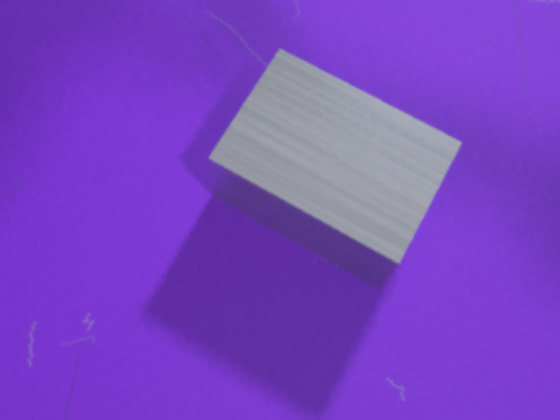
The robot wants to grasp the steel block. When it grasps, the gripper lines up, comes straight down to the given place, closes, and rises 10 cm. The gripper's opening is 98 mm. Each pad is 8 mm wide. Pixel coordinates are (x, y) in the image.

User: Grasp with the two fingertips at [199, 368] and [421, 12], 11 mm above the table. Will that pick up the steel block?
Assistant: Yes.
